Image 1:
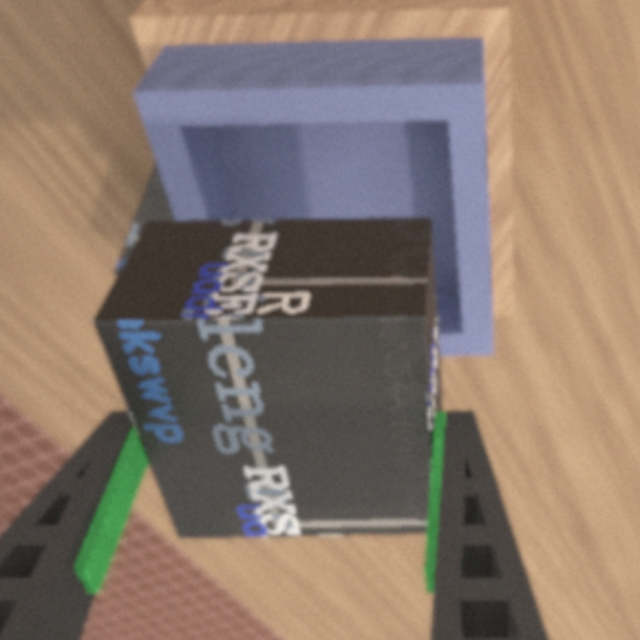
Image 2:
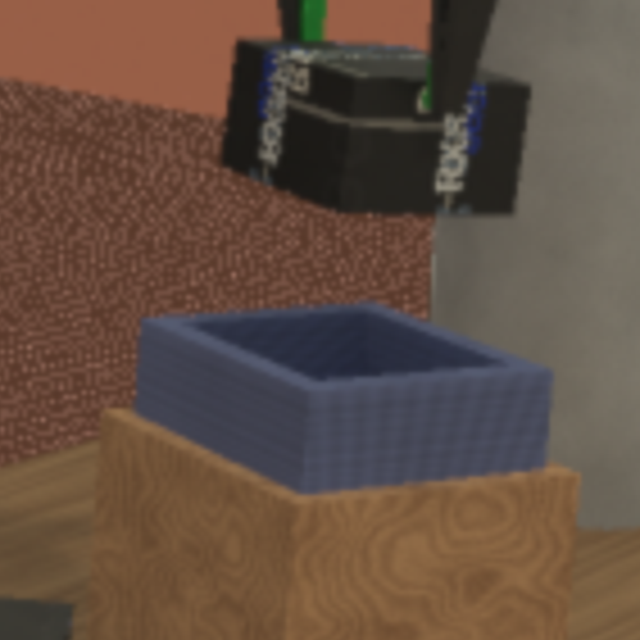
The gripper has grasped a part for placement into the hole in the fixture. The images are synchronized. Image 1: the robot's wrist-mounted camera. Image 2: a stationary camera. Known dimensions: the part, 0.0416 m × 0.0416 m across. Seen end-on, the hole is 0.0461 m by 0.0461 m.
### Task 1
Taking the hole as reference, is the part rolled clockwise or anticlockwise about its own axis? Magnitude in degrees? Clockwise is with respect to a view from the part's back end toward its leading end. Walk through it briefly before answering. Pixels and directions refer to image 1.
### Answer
Across its leading end, its midline runs from [187, 334] to [435, 331]
Matched to the hole, that would run from [188, 337] to [435, 328]
So it's rolled about 1° clockwise
Answer: clockwise, 1°
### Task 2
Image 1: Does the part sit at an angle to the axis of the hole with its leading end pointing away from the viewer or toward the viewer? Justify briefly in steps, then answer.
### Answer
If it were straight, the part would be seen about 40° from end-on
It's seen about 37° from end-on
Its back end leans 40 - 37 = 3° toward the viewer, so its leading end points away from the viewer
Answer: away
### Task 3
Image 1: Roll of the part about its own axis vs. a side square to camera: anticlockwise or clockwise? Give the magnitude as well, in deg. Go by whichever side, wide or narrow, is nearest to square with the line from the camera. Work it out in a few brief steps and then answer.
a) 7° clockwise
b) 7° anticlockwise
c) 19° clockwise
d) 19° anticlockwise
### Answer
Across its leading end, its midline runs from [187, 334] to [435, 331]
Square to the camera, that would run from [183, 301] to [431, 362]
So it's rolled about 19° anticlockwise
Answer: d
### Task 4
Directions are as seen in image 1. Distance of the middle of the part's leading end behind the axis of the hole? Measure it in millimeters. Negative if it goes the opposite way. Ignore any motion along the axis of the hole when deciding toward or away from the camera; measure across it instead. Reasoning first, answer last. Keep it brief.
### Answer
Image 1: leading end at [311, 333], hole at [335, 240]
Image 2: leading end at [364, 191], hole at [343, 343]
Let g be the gap along the axis, d the offset away from image 1's camera, and s the offset to the right in image 1
s ≈ -0.3 mm
In image 1 it looks 15.4 mm out along the axis: 0.56 g + 0.83 d = 15.4
In image 2 it looks 29.9 mm out along the axis: 0.97 g - 0.07 d - 0.22 s = 29.9
Solving: g = 30.6 mm, d = -2.1 mm
Answer: -2.1
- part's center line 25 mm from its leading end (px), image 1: [288, 436]
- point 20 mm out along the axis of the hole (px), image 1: [320, 304]
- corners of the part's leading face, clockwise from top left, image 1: [152, 221], [428, 218], [441, 423], [215, 427]
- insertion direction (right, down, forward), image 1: [0.00, -0.73, 0.69]
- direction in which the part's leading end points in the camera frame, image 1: [-0.02, -0.69, 0.72]
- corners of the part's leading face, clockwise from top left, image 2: [222, 167], [388, 171], [510, 216], [338, 213]
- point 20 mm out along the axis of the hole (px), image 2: [351, 244]
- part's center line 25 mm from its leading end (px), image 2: [381, 66]
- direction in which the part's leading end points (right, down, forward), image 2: [-0.12, 0.99, 0.09]
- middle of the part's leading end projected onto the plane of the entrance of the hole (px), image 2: [352, 343]
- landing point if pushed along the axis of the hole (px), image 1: [336, 231]
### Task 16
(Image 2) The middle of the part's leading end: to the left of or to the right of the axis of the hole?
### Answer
right
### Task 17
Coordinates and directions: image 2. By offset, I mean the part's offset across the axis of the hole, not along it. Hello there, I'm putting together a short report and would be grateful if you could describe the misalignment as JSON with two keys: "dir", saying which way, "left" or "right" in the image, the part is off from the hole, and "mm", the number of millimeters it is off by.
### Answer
{"dir": "right", "mm": 1.8}
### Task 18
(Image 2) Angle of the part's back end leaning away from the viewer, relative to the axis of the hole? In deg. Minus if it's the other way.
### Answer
1
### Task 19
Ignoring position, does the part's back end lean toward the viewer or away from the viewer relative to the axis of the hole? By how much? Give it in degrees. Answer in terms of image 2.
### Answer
away, 1°
